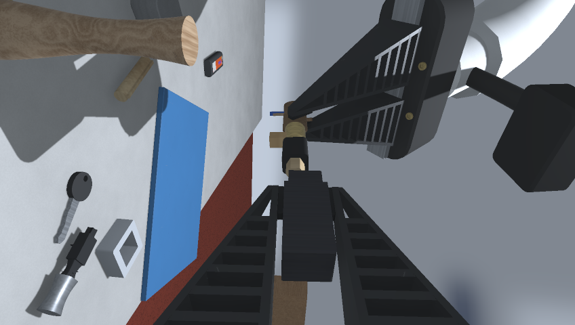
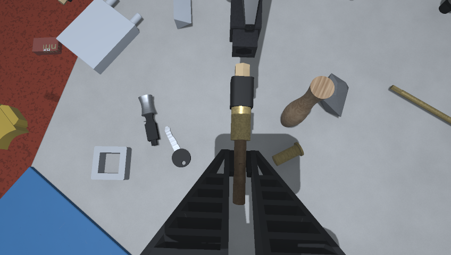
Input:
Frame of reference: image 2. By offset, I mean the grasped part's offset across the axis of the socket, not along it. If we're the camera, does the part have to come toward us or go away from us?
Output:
toward us

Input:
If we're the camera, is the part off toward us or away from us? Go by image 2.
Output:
away from us
